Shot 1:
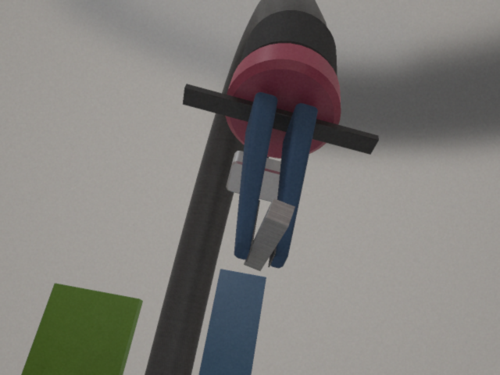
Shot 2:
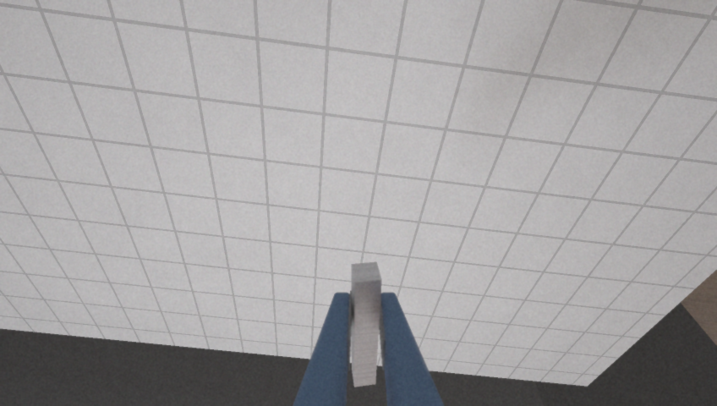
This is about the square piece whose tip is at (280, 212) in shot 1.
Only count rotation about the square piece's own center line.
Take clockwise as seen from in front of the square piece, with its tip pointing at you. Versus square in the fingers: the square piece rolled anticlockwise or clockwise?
Clockwise
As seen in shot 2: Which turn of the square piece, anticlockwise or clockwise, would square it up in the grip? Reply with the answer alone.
Clockwise
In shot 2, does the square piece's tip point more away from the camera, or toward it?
Away
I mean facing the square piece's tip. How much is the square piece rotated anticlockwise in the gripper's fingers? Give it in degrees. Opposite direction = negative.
-8
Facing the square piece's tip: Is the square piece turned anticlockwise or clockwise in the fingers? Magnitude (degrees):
8 degrees clockwise
